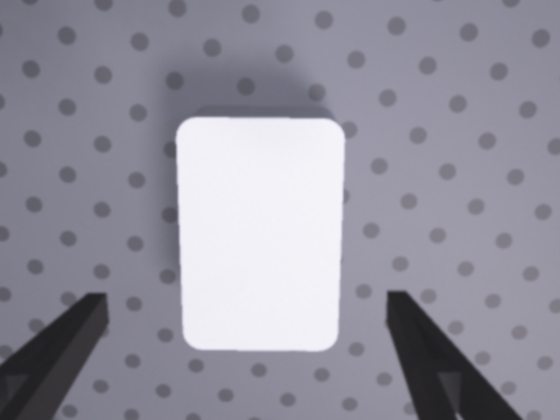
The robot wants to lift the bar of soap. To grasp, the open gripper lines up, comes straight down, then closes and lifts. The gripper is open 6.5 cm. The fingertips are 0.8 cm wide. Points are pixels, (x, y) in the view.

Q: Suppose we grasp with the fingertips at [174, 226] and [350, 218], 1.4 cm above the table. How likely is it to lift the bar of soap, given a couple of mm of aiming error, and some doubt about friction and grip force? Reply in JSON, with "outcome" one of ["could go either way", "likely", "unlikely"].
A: {"outcome": "likely"}
